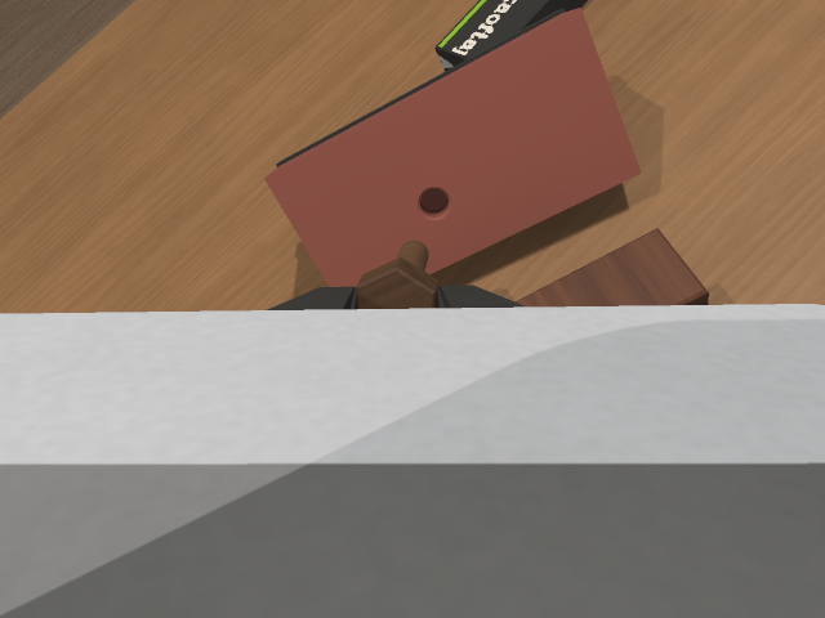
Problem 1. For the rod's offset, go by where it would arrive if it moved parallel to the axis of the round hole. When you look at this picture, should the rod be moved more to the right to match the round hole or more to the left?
right
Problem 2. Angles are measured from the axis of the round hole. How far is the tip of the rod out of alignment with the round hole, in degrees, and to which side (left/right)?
6.0 degrees, right
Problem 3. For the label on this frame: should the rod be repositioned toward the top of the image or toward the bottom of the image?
Top
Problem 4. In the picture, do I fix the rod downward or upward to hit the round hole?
Fix it upward in the picture.
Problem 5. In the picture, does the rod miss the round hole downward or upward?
It misses downward in the picture.
